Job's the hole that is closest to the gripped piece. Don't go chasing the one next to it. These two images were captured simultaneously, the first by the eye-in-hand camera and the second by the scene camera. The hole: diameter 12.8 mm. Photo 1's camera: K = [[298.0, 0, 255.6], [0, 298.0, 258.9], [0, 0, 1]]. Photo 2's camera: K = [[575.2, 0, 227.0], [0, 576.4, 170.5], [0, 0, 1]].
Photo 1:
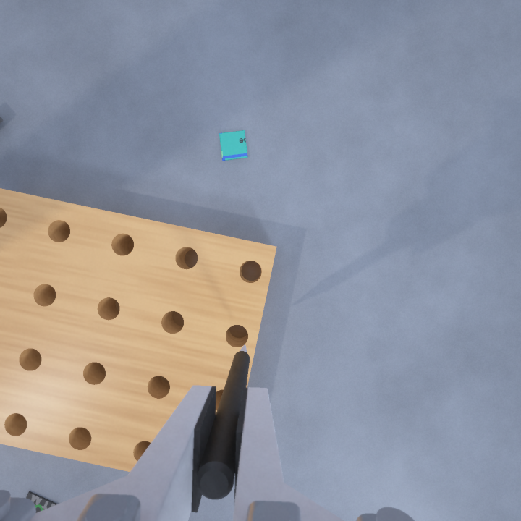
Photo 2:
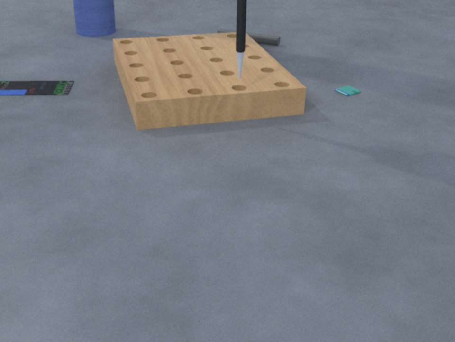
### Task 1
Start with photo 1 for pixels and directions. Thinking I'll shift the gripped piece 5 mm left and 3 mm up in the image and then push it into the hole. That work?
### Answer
Yes. It's already straight, so go ahead.
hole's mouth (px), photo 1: (236, 336)
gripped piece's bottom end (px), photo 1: (244, 345)
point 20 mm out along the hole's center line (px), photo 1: (234, 345)
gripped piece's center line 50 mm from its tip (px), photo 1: (236, 382)
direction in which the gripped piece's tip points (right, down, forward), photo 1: [0.02, 0.03, 1.00]
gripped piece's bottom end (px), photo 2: (239, 78)
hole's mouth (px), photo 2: (239, 87)
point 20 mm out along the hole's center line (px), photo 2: (240, 64)
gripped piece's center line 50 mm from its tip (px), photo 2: (241, 15)
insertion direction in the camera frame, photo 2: [-0.02, 0.88, 0.48]
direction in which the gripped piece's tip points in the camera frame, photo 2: [-0.02, 0.88, 0.47]
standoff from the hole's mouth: 10 mm
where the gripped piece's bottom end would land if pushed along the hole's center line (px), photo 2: (239, 90)
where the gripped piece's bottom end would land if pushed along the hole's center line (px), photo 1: (245, 340)
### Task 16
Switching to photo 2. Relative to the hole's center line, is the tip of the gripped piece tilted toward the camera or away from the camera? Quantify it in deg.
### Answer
toward, 1 degree
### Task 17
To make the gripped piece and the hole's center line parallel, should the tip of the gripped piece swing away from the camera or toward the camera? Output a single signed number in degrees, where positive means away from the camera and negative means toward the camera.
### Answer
1
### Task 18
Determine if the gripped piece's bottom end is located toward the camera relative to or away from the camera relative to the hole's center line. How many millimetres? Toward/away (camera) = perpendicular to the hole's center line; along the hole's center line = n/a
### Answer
toward, 6 mm
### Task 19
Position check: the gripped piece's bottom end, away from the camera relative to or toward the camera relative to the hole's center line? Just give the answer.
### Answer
toward
